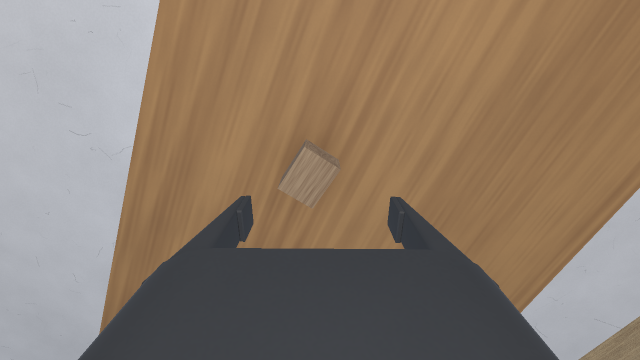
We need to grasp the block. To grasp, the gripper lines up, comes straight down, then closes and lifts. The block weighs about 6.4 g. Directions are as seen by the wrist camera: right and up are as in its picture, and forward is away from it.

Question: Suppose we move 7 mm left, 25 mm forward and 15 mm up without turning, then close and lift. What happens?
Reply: It's held firmly, and lifts cleanly.

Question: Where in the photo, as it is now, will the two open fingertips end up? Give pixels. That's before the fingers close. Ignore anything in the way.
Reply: [251, 178] and [364, 179]

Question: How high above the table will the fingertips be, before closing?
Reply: 10 mm
